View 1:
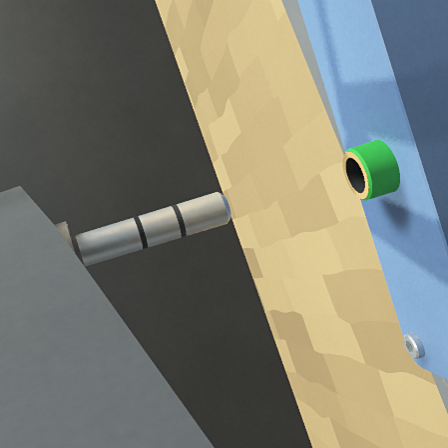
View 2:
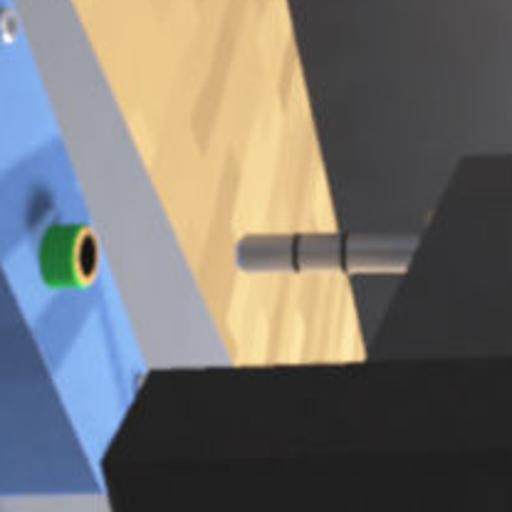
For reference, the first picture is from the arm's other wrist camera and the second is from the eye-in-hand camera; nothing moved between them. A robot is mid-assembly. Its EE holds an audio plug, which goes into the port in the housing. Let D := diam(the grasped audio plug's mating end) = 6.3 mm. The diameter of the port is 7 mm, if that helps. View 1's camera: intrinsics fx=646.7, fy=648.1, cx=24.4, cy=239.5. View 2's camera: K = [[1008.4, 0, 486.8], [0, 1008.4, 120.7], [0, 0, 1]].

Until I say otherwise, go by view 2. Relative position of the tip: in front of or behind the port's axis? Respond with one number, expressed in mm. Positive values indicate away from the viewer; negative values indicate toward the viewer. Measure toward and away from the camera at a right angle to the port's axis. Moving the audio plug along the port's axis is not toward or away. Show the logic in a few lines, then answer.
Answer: View 2: tip at [239, 254], port at [87, 255]
View 1: tip at [226, 206], port at [355, 175]
Let g be the gap along the axis, d the offset away from view 2's camera, and s the offset downward in view 2
s ≈ 0.5 mm
In view 2 it looks 22.5 mm out along the axis: 0.92 g + 0.39 d = 22.5
In view 1 it looks -1.8 mm across the axis (down is positive): -0.74 d - 0.67 s = -1.8
Solving: g = 23.6 mm, d = 2.0 mm
=> 2.0
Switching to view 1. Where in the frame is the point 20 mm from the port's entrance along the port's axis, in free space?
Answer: [249, 209]
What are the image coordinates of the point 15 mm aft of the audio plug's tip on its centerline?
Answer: [150, 229]
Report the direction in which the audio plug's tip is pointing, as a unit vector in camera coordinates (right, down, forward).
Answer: [0.95, -0.29, -0.09]
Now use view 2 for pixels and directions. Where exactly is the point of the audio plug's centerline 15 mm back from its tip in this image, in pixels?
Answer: [333, 252]
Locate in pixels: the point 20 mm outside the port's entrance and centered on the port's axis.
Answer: [213, 251]
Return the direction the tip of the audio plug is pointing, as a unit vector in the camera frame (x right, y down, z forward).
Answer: [-1.00, 0.02, 0.02]
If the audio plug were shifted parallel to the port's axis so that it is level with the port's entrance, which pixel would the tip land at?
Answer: [92, 258]
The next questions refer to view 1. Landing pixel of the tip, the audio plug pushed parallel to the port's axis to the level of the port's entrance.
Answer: [349, 166]
